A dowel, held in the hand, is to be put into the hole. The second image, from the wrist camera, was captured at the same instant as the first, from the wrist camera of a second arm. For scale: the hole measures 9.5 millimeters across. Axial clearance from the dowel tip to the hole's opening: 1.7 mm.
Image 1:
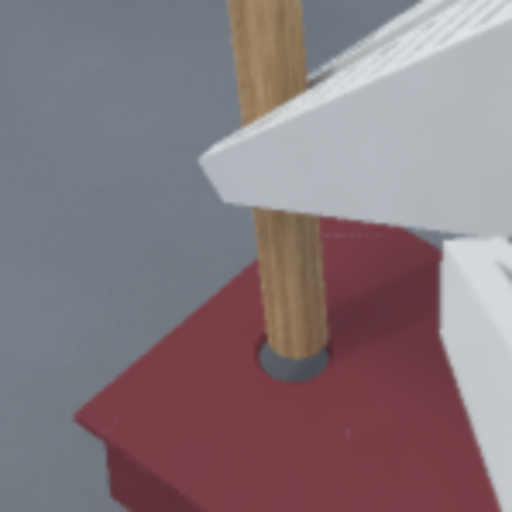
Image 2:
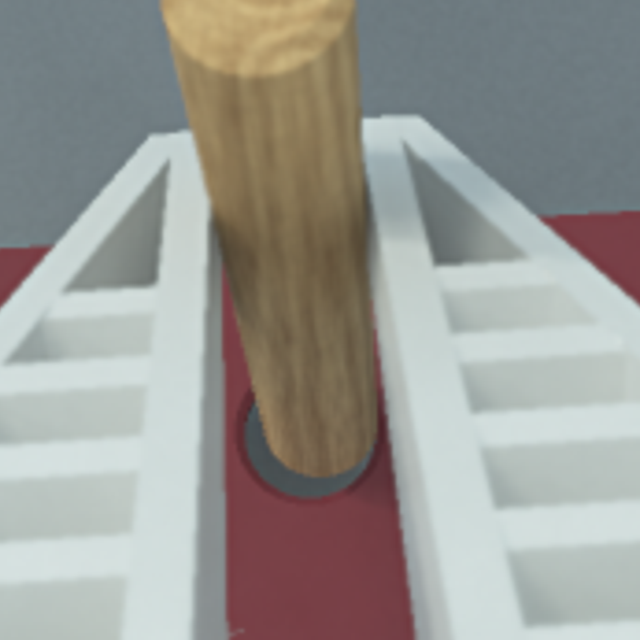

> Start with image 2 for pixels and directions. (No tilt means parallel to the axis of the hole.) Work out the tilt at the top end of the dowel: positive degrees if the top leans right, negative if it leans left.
-2°
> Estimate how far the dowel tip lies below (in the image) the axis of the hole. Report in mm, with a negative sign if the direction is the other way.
0.0
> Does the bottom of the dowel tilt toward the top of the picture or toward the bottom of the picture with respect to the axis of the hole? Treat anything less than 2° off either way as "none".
down
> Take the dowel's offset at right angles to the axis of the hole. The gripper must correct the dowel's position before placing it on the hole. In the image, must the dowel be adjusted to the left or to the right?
To the left
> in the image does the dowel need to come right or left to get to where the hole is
left
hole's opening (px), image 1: (293, 352)
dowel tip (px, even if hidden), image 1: (298, 340)
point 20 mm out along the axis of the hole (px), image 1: (298, 250)
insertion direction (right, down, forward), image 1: [0.07, 0.64, 0.76]
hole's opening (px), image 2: (309, 430)
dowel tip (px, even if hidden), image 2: (321, 425)
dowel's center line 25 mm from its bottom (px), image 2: (302, 296)
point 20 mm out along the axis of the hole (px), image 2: (305, 364)
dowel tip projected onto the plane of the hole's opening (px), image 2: (321, 430)
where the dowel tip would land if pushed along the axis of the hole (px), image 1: (297, 348)
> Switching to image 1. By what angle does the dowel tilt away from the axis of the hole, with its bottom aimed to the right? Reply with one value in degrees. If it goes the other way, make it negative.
+6
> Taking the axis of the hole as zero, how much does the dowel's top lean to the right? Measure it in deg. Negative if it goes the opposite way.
-6
